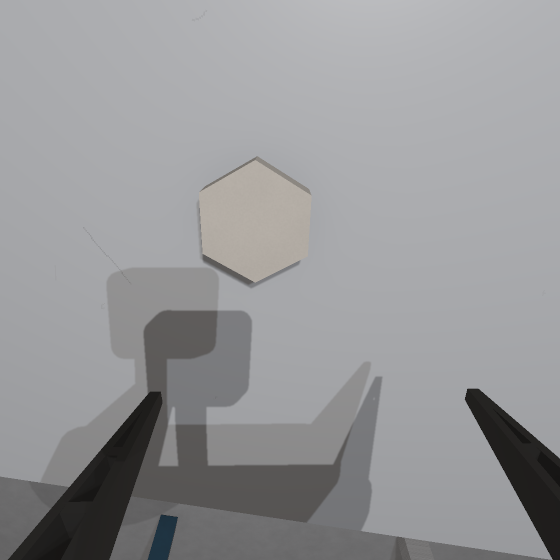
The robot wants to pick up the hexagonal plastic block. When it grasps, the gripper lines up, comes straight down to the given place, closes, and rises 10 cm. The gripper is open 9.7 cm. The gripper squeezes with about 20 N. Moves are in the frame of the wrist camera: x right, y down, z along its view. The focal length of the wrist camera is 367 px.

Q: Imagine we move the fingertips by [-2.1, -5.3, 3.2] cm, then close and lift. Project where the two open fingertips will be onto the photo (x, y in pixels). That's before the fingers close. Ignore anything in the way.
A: [135, 241] and [373, 239]

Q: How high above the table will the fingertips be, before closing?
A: 0.8 cm

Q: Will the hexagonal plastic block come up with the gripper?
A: Yes
